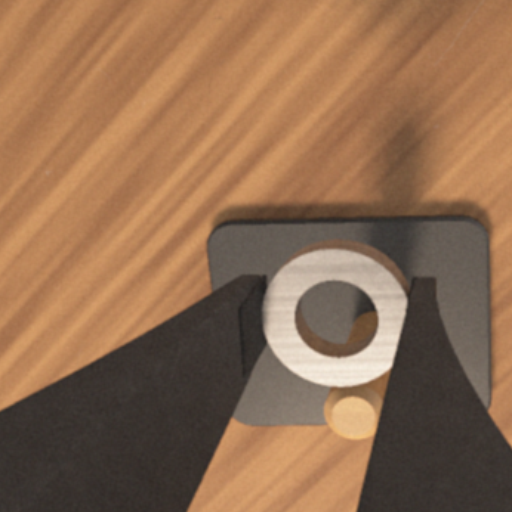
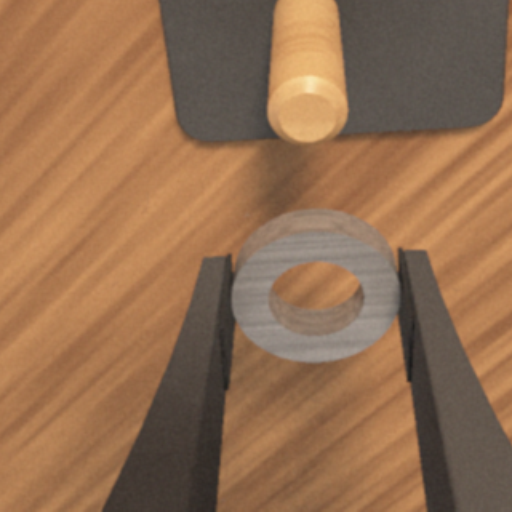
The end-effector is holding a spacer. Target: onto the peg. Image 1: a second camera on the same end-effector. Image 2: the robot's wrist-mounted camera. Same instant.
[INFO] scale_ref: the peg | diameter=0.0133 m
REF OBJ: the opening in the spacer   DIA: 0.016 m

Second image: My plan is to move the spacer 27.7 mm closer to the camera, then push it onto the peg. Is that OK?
Yes. It's already straight, so go ahead.
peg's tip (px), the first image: (353, 416)
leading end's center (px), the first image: (341, 306)
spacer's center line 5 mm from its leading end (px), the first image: (337, 316)
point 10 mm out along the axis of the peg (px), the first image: (346, 441)
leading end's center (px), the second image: (315, 274)
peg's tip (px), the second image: (307, 117)
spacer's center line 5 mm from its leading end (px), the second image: (316, 293)
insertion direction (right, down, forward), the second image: [-0.05, -0.46, 0.89]
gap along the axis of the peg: 6.0 mm
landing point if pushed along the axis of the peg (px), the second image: (315, 252)
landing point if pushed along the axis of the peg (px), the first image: (346, 295)
